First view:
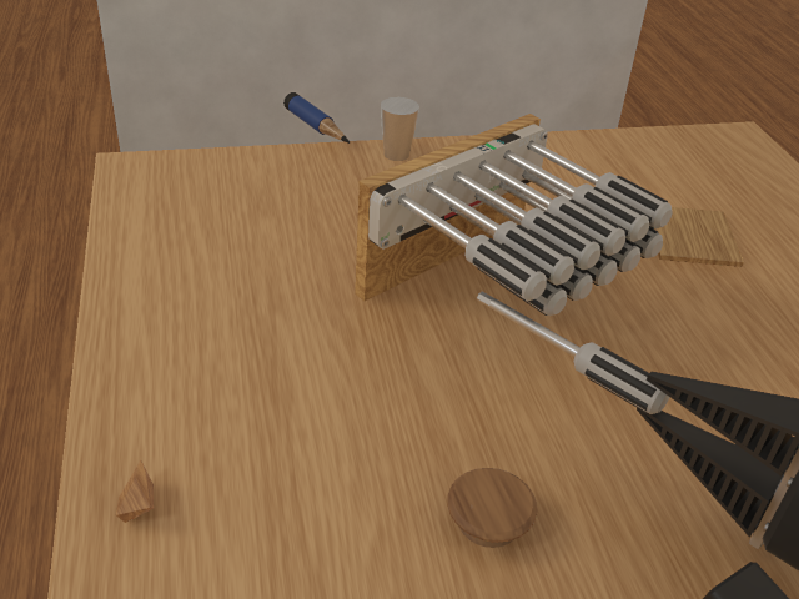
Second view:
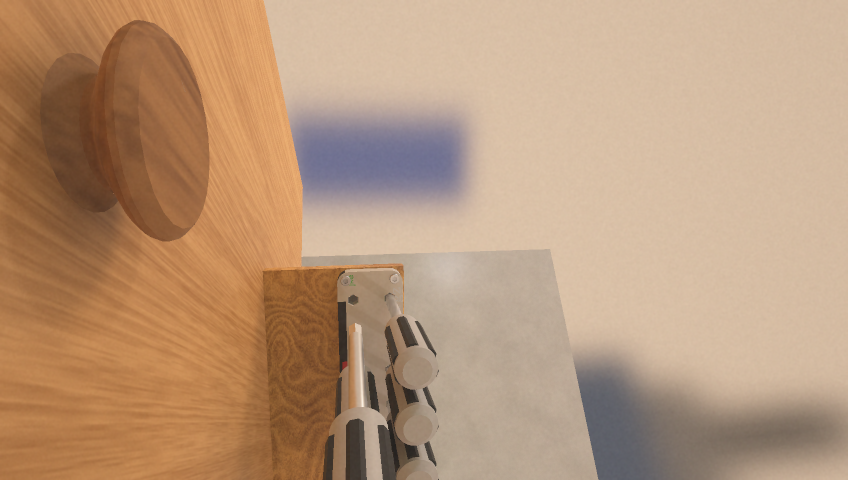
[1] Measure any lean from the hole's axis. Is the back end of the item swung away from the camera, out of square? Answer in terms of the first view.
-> Yes

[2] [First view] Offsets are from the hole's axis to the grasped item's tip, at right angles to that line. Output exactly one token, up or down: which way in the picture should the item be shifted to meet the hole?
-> up

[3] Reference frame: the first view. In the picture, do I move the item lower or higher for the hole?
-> Move it higher in the picture.

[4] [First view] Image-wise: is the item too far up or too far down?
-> Too far down

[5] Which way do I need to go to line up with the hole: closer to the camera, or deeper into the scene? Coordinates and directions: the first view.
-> Deeper into the scene.

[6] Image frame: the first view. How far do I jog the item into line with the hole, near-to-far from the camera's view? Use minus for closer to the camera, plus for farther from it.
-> +5.2 mm

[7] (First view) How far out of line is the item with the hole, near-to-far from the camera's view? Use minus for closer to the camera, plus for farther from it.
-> -5.2 mm

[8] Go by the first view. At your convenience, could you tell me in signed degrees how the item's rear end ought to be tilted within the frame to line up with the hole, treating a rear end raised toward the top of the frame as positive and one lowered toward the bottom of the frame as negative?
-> -5°
